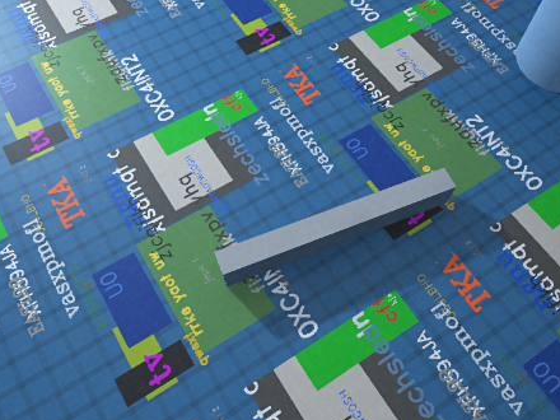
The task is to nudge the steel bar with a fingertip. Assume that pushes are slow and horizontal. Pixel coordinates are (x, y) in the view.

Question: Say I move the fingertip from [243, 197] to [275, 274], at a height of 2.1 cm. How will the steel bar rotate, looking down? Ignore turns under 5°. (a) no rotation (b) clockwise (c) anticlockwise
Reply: c
